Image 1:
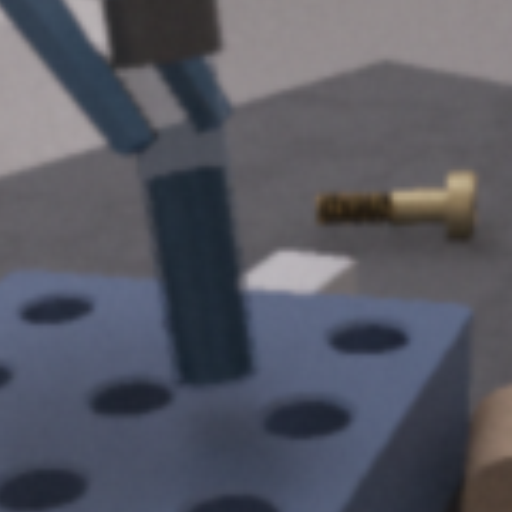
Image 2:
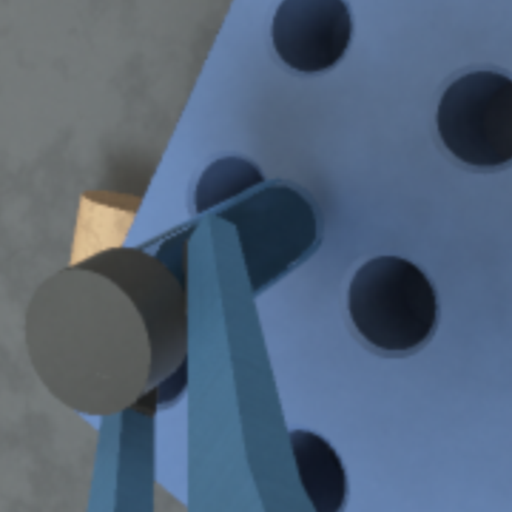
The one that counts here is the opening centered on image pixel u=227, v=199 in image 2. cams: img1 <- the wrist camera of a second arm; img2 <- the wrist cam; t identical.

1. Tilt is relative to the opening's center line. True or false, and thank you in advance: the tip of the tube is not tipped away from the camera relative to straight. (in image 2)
False
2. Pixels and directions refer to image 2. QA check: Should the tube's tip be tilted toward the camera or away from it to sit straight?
The tip should be tilted 2° toward the camera.
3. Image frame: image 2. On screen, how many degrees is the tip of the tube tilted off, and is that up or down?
11°, up
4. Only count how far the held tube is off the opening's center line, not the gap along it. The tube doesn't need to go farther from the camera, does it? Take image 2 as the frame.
Yes, it does.
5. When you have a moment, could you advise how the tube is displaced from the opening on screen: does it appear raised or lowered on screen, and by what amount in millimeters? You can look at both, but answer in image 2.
Lowered, 6 mm
